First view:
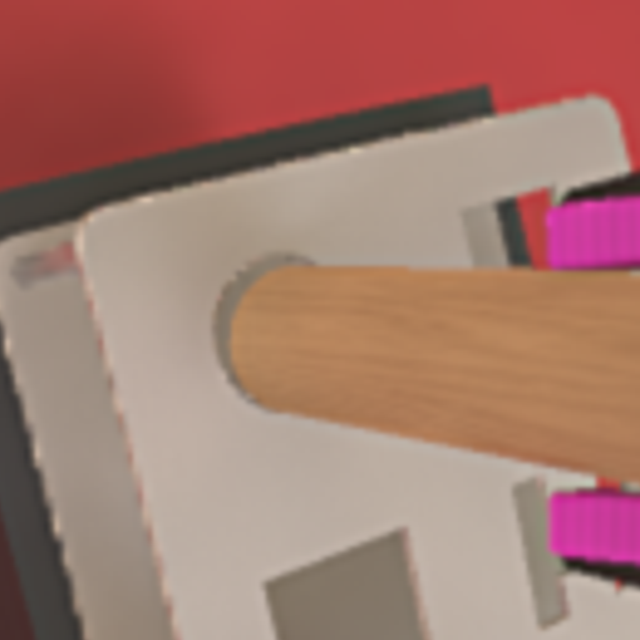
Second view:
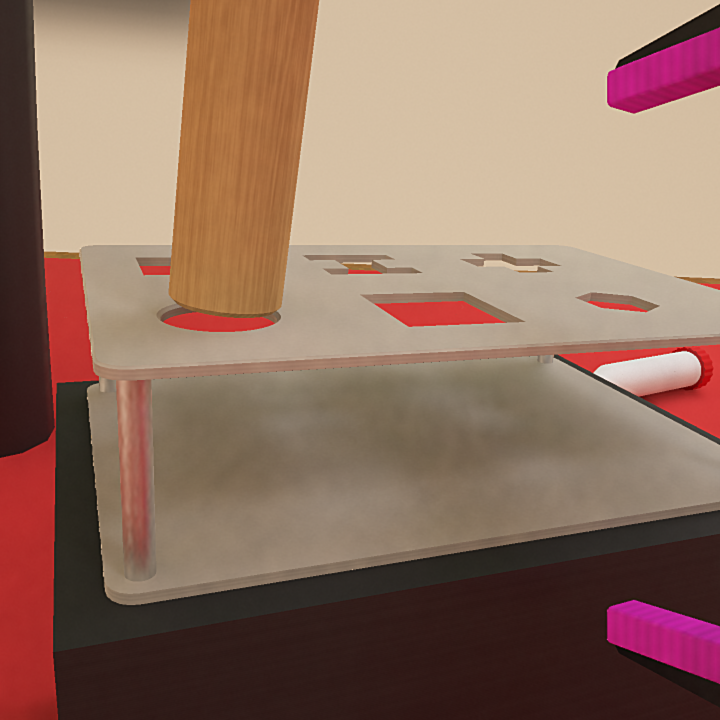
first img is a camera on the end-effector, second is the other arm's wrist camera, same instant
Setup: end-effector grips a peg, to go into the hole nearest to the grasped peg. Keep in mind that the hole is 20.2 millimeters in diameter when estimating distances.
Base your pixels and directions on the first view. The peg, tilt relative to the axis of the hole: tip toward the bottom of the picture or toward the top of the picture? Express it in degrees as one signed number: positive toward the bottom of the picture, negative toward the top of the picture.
-5.1

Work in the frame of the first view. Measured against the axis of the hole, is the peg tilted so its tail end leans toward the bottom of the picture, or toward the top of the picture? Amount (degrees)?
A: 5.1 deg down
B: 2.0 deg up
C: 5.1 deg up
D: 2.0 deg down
A

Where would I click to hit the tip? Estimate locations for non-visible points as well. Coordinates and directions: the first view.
(291, 339)

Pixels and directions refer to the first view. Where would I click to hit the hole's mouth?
(284, 332)

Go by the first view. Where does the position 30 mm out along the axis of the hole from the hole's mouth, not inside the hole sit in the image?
(414, 322)

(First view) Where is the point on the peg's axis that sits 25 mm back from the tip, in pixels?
(399, 351)

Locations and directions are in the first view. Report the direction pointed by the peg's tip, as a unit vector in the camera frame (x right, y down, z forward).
[-0.38, -0.09, 0.92]

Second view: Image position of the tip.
(225, 303)

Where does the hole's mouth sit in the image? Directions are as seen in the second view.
(219, 314)

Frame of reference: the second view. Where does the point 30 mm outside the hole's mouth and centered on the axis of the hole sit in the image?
(220, 136)

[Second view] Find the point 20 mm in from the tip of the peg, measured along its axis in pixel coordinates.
(236, 188)

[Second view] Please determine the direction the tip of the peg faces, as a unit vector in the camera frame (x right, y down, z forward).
[-0.15, 0.94, 0.30]

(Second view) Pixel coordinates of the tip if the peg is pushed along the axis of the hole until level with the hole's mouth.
(225, 315)

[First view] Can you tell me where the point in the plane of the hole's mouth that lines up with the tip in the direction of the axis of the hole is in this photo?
(284, 340)

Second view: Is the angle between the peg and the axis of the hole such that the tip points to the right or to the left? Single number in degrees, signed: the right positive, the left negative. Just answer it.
-5.1

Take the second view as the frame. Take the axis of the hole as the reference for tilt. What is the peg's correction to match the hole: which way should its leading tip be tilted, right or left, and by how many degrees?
Right, 5.1 degrees

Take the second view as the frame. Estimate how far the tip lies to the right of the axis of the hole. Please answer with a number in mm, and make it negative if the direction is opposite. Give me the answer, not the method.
1.0

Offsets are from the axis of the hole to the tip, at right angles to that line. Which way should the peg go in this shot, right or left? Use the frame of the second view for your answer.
It should go left.
